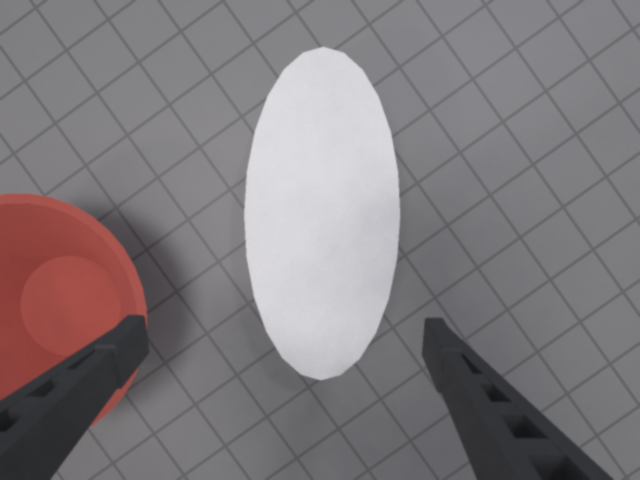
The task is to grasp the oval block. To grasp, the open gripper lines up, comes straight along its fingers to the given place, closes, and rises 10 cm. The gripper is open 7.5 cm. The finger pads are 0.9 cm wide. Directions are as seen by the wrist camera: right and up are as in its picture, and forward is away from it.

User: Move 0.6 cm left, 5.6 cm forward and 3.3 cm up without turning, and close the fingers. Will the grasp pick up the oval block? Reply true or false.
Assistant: false

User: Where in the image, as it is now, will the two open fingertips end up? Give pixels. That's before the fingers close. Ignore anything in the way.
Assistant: [192, 223] and [373, 224]

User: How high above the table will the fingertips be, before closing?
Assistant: 0.9 cm

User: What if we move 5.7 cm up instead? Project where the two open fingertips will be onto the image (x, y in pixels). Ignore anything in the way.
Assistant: [148, 124] and [422, 125]

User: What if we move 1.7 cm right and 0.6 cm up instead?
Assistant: [210, 313] and [485, 315]
